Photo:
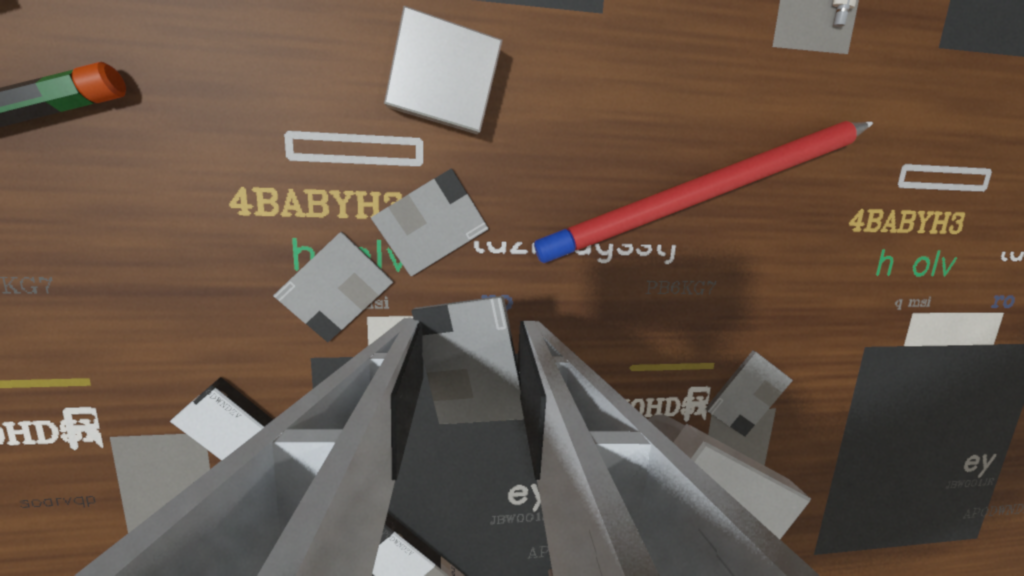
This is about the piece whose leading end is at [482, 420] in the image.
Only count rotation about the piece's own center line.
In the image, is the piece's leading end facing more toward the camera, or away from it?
Away
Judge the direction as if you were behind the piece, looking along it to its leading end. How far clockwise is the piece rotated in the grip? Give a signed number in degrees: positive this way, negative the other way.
+18
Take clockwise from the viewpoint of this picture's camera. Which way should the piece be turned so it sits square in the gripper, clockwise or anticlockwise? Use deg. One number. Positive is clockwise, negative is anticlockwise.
-18
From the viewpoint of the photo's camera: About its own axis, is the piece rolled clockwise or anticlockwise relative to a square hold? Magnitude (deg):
Clockwise, 18°
